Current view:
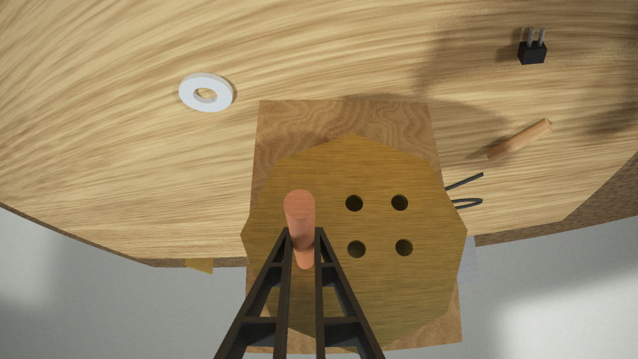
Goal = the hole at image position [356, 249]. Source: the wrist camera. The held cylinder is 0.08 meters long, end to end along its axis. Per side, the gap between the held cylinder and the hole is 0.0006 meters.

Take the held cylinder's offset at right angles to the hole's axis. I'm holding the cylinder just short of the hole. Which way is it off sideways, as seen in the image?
Left.
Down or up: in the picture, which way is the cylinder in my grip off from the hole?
down
